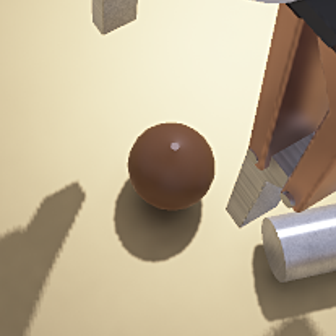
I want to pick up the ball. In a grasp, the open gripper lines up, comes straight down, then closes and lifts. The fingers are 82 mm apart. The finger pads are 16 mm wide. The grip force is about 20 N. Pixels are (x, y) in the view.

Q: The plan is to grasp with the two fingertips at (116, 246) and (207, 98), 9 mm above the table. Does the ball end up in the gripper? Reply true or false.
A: true
